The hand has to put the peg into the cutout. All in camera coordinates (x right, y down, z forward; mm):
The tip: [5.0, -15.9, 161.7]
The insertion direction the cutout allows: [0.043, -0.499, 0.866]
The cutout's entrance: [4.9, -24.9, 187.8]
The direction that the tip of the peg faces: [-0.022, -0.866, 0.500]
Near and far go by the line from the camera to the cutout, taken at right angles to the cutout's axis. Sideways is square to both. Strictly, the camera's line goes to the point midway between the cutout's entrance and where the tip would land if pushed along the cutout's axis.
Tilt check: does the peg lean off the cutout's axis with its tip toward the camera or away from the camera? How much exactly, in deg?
Toward, 30°

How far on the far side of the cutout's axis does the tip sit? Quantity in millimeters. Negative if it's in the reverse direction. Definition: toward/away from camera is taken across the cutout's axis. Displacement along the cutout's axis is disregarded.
-5.3

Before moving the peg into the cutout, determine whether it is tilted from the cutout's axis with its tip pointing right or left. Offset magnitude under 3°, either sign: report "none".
Left

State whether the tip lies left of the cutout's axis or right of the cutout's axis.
Right
